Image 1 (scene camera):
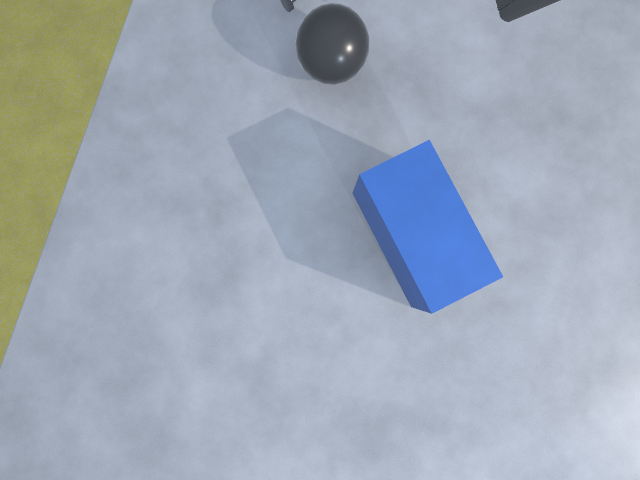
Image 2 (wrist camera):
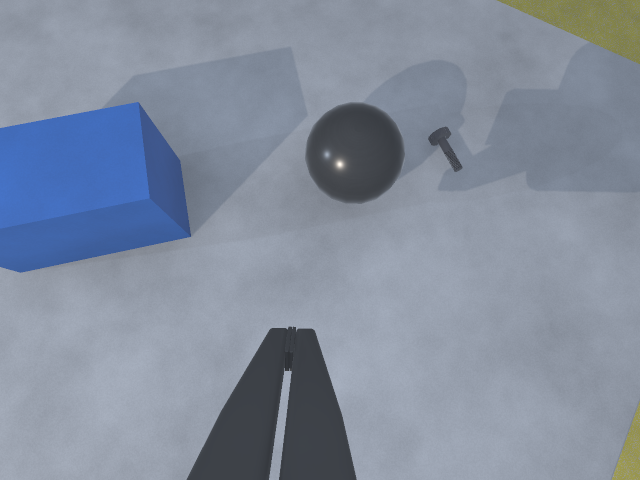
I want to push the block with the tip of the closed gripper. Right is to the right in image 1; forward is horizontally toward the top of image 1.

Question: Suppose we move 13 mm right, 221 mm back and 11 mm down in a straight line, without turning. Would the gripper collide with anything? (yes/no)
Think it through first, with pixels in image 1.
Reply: Path of the gripper's tip: [500, 10] to [526, 341]
Height above the table: 81 mm to 69 mm
Nothing is in the way.
Answer: no
